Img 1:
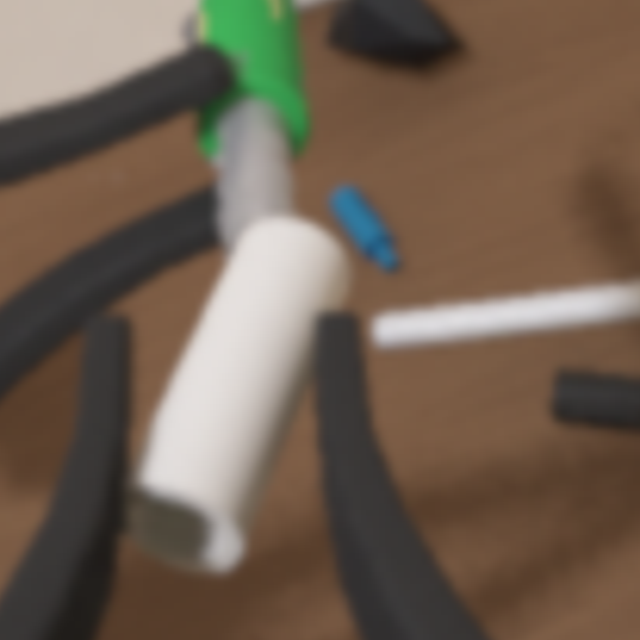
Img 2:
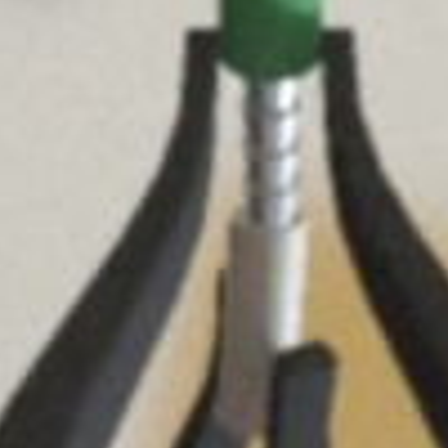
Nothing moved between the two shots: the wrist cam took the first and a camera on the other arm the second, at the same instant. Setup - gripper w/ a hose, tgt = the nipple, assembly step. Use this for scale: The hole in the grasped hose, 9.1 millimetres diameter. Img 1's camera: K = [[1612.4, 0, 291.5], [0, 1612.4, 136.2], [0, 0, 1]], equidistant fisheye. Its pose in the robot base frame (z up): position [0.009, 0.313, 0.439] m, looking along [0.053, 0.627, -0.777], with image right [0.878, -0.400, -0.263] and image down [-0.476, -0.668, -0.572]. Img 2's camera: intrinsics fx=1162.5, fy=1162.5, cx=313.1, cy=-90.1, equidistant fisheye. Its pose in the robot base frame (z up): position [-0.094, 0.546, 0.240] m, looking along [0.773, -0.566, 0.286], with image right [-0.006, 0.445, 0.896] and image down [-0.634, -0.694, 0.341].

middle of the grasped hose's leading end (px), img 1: [295, 261]
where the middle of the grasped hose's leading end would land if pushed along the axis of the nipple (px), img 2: [267, 197]
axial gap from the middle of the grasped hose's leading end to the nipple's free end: 3.9 mm
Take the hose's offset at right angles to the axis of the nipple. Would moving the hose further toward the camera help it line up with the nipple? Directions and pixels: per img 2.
Yes
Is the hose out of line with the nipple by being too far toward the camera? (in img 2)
No
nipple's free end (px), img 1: [259, 250]
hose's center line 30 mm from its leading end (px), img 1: [201, 476]
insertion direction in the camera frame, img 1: [-0.04, -0.46, 0.89]
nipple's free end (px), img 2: [270, 213]
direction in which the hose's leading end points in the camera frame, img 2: [0.07, -1.00, -0.06]
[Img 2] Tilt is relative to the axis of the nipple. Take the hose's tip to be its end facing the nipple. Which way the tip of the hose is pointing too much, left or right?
It points too much to the right.
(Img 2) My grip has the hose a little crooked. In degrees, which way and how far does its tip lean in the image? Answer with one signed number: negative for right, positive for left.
-4°
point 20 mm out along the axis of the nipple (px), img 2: [271, 304]
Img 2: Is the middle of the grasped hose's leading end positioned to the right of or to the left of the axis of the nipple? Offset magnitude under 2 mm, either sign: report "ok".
ok
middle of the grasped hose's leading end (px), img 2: [267, 215]
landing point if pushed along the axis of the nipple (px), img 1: [293, 242]
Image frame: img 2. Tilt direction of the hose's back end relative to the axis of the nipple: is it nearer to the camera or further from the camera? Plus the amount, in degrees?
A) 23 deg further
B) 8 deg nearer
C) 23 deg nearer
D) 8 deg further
C
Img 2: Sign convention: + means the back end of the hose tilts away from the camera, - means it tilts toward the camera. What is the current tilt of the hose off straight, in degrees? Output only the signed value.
-23
